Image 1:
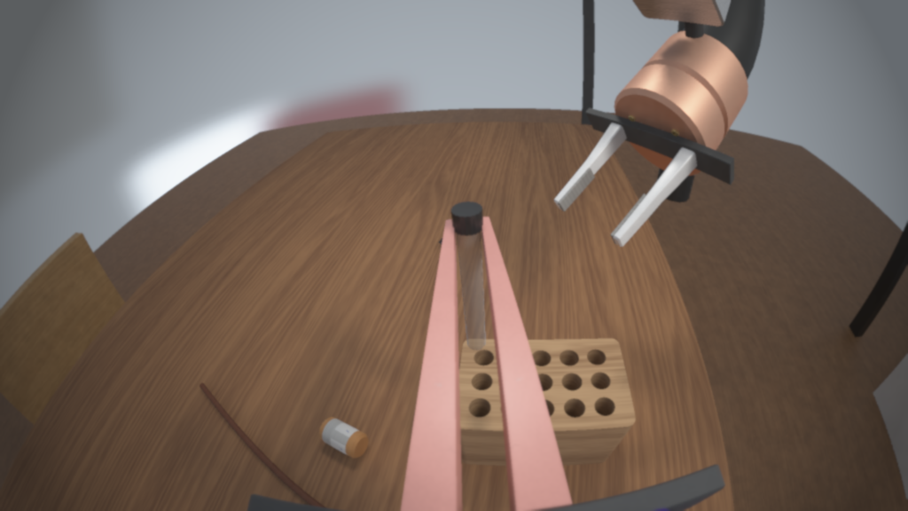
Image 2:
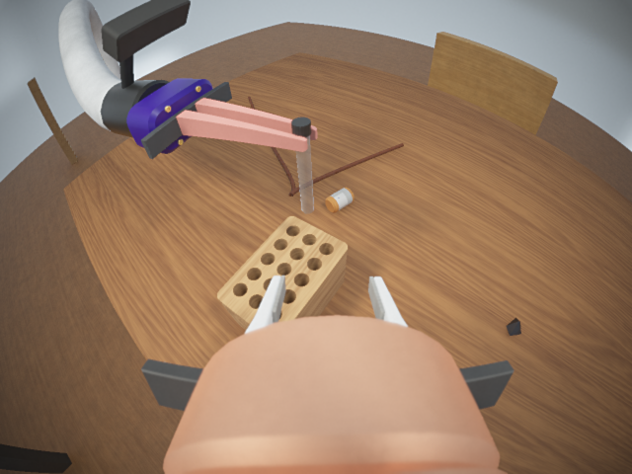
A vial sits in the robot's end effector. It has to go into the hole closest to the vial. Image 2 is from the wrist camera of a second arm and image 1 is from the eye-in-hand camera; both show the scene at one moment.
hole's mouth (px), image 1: (482, 381)
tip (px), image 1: (476, 343)
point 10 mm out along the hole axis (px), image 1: (481, 372)
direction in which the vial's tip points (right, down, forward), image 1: [0.09, 0.80, 0.60]
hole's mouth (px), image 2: (309, 239)
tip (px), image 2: (307, 209)
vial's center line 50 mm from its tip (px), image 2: (303, 159)
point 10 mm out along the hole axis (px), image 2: (308, 232)
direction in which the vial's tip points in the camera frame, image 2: [0.03, 0.60, 0.80]
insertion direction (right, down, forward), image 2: [0.03, 0.60, 0.80]
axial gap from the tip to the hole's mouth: 3.78 cm
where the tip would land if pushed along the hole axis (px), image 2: (310, 238)
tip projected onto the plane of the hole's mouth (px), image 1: (478, 381)
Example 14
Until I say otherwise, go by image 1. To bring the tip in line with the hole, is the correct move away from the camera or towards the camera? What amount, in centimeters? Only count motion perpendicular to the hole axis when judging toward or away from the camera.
away, 0.01 cm
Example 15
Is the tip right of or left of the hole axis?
left
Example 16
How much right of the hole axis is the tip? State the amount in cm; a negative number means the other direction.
-0.19
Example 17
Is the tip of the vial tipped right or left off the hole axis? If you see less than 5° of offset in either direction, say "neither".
neither
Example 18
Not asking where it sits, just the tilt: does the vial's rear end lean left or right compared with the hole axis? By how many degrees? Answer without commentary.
0.0°
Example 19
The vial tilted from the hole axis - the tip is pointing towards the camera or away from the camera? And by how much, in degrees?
0.0°
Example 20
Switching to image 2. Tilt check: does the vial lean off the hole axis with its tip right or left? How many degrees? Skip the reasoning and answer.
0.0°
